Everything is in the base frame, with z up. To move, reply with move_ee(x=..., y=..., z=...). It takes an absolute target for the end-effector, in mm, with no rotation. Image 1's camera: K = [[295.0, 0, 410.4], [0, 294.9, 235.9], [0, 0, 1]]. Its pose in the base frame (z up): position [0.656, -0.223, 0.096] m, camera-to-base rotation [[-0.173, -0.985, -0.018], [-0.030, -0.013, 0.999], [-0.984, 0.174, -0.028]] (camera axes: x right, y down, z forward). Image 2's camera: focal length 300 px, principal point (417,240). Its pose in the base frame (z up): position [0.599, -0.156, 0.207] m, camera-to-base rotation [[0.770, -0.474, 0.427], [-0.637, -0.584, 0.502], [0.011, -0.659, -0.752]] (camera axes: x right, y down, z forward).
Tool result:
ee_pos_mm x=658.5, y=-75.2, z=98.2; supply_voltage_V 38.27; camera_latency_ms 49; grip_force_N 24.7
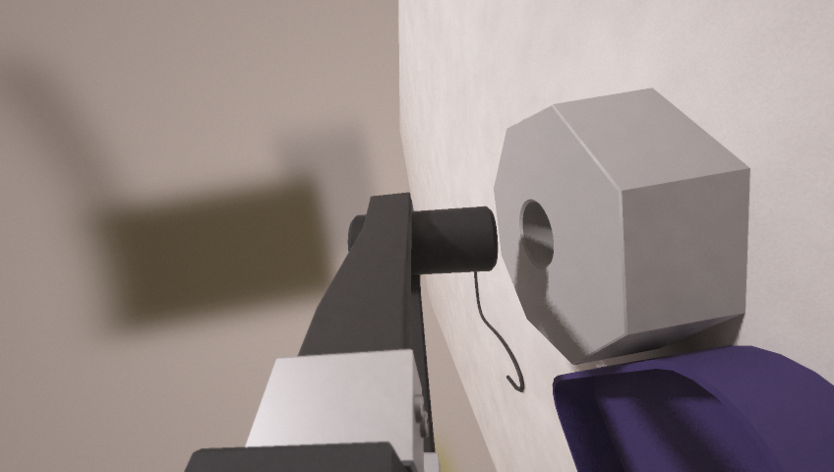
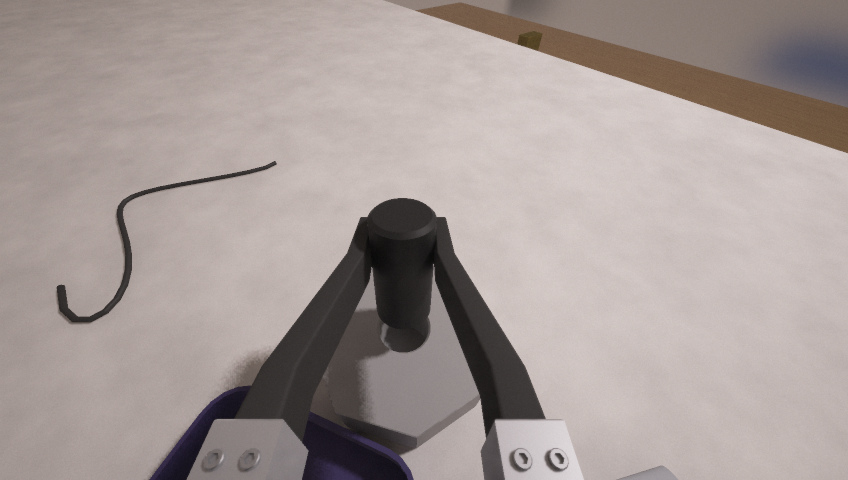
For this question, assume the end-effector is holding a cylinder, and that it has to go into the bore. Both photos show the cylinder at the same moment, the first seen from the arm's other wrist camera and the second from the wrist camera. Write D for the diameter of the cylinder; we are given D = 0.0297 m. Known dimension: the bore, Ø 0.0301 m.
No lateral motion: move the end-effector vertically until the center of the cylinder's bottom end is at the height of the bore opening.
move_ee(x=658.5, y=-75.2, z=79.0)
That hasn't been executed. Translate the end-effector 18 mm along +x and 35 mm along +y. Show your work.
Now at x=658.5, y=-75.2, z=98.2
Move by x=18.0, y=35.0, z=0.0
x: 658.5 + 18.0 = 676.5
y: -75.2 + 35.0 = -40.2
z: 98.2 + 0.0 = 98.2
Final answer: move_ee(x=676.5, y=-40.2, z=98.2)
